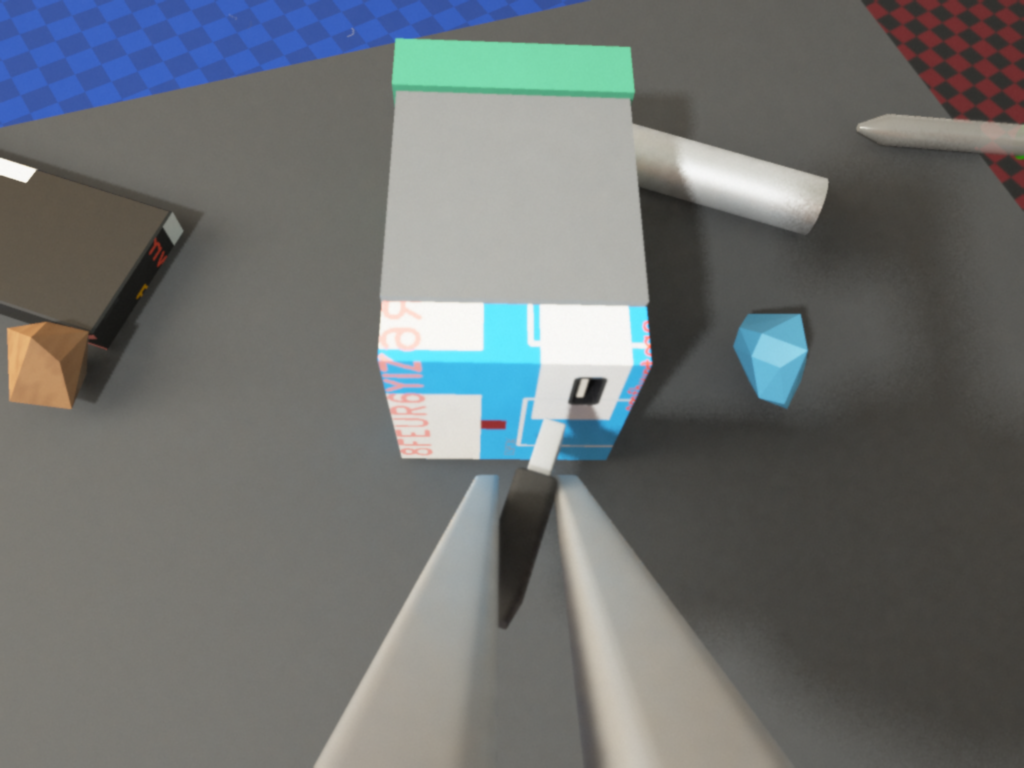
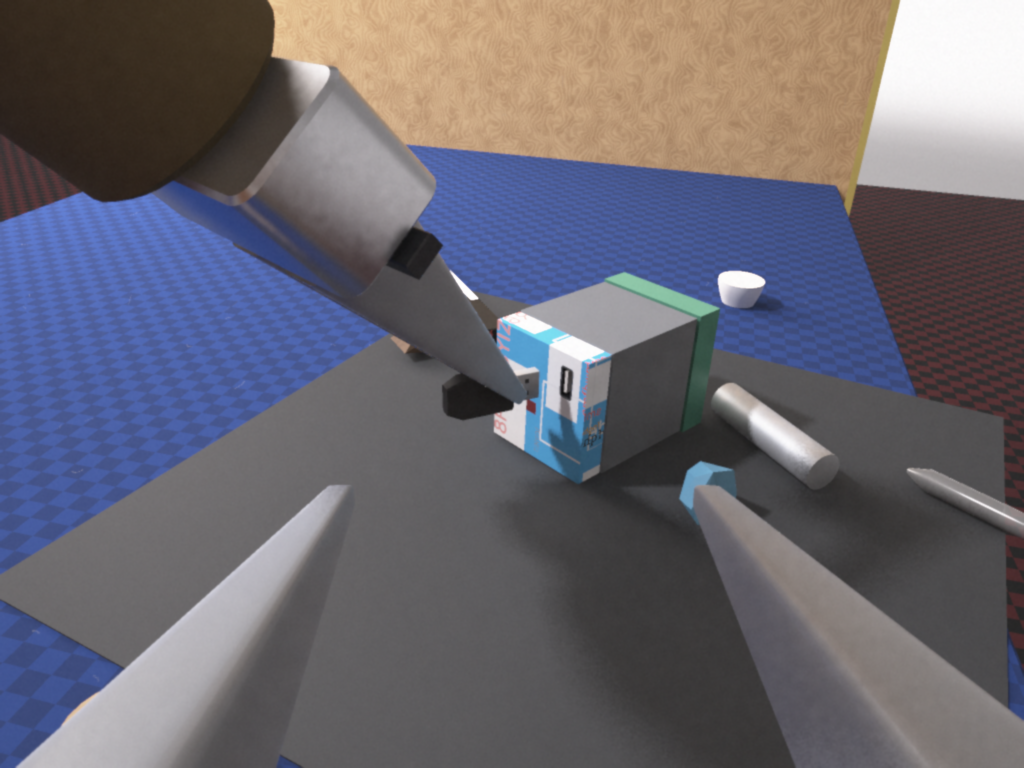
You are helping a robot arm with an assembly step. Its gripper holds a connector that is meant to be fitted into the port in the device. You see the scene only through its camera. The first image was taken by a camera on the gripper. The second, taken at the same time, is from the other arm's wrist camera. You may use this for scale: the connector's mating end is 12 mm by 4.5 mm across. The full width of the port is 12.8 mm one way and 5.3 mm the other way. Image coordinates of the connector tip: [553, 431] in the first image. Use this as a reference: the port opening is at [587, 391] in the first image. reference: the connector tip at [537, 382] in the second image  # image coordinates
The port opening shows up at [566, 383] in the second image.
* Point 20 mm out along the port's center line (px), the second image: [530, 398]
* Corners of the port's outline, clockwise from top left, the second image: [562, 366], [572, 371], [569, 399], [560, 394]
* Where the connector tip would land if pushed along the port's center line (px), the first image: [552, 390]
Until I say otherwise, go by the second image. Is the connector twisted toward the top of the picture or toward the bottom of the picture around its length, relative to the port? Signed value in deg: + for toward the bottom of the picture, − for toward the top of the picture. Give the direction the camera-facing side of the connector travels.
-2
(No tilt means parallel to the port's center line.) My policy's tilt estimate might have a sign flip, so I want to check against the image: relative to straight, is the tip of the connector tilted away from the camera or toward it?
The tip is tilted toward the camera.
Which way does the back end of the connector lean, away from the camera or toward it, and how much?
Away from the camera, 15 degrees.
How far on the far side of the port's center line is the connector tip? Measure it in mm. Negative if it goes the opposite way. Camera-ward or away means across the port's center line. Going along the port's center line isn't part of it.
5.5
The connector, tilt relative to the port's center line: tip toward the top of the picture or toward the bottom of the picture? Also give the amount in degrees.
Down, 11 degrees
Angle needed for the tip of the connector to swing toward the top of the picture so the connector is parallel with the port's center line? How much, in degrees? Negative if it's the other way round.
11
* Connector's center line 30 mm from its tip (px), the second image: [468, 395]
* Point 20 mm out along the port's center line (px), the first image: [591, 482]
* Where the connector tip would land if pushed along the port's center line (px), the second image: [553, 375]
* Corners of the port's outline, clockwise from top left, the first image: [578, 378], [604, 378], [595, 403], [571, 403]
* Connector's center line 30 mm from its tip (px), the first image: [508, 571]
